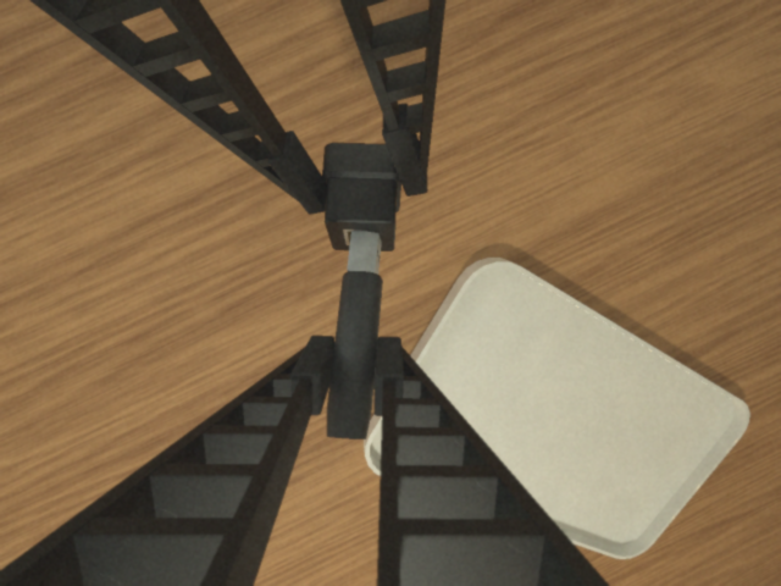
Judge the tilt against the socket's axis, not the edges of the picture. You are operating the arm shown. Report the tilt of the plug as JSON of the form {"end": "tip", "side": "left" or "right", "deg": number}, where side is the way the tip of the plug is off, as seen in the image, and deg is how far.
{"end": "tip", "side": "right", "deg": 3.5}
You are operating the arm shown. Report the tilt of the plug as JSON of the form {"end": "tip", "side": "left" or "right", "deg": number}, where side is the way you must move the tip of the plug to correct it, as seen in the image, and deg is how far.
{"end": "tip", "side": "left", "deg": 3.5}
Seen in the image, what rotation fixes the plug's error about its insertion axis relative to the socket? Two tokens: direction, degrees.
clockwise 8.1
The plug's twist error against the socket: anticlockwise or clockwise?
The twist error is anticlockwise.
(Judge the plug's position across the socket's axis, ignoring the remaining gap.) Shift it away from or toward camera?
Away
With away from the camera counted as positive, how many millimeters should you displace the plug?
1.6 mm
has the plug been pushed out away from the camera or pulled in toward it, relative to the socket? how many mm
pulled in toward the camera, 1.6 mm
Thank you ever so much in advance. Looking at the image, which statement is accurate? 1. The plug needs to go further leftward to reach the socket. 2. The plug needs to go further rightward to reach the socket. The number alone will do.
1
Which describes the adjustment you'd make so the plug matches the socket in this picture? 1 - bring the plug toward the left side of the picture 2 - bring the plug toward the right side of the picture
1
